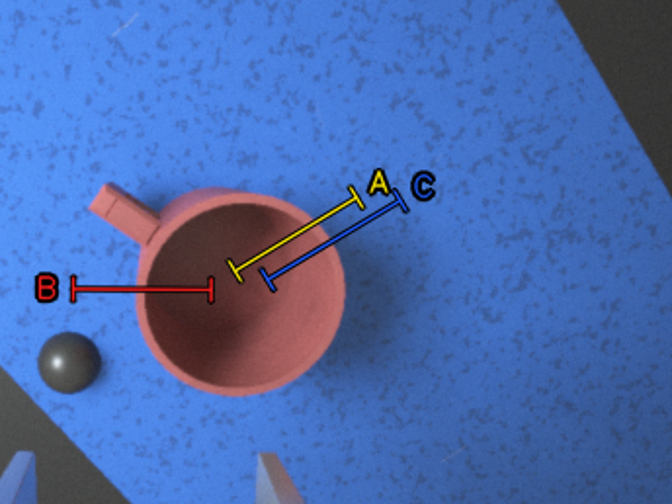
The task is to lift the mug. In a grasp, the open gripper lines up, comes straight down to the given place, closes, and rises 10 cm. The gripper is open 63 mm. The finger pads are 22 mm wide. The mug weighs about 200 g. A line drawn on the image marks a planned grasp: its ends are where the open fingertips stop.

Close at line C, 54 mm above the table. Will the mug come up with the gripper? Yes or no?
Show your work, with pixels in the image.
Open fingertips: (267, 279) and (400, 200)
Way in: clear.
The fingers overlap it by 23 mm from their tips.
Width at the pads: 5 mm
Once gripped, the pads press on it about 5° from head-on.
Weight: about 200 g
Center of mass: (213, 268), 42 mm horizontally from the middle of where it's gripped
The pads can hold that.
Answer: Yes
